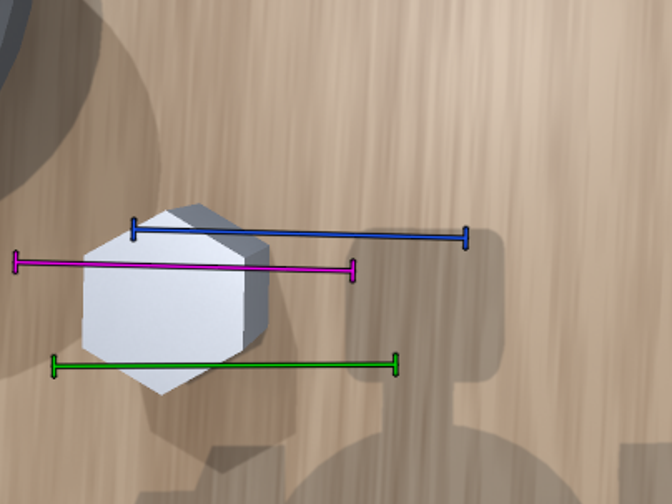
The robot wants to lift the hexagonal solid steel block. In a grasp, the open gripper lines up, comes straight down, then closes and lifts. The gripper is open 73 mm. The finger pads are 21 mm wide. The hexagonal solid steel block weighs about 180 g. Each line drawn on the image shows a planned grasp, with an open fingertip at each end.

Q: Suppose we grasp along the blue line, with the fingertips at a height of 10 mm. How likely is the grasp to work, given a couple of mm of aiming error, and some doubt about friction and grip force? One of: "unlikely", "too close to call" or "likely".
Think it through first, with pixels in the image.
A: Open fingertips: (133, 229) and (465, 238)
Way in: a finger hits the hexagonal solid steel block at (106, 242).
Answer: unlikely
